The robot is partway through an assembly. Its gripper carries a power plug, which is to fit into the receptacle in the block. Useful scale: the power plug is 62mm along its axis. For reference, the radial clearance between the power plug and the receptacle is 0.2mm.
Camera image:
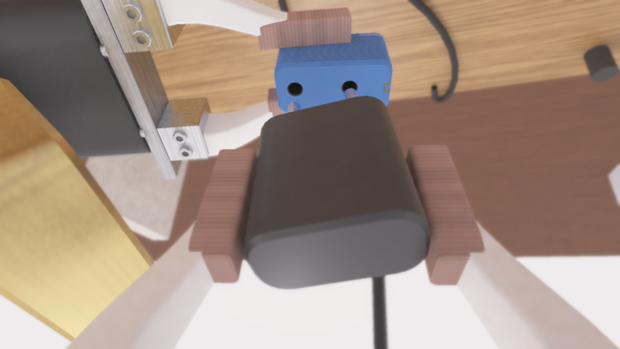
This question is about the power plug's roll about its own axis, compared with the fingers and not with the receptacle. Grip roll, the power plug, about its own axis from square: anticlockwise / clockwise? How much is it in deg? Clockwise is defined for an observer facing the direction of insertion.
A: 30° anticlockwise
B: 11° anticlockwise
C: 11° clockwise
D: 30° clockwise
B
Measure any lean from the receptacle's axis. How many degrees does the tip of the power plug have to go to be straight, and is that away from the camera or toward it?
2°, toward the camera
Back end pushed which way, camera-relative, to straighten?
Away from the camera.
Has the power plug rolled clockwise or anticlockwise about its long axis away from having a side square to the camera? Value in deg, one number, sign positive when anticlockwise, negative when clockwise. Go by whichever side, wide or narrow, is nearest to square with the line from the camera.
8
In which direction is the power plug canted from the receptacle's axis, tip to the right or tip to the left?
Left
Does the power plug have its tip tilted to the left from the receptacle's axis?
Yes
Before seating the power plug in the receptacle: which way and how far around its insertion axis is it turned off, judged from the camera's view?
counterclockwise 11°
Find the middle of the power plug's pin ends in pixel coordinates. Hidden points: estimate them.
(321, 100)
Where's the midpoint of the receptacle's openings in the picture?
(322, 88)
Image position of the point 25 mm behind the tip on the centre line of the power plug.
(326, 145)
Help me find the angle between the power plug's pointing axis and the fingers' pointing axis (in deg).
4
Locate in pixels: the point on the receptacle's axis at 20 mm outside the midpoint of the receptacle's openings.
(321, 122)
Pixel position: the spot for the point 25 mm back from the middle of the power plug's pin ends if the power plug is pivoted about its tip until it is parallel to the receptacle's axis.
(321, 148)
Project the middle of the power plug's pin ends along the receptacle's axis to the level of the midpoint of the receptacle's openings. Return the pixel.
(322, 88)
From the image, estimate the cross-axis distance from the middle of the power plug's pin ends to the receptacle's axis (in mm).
0
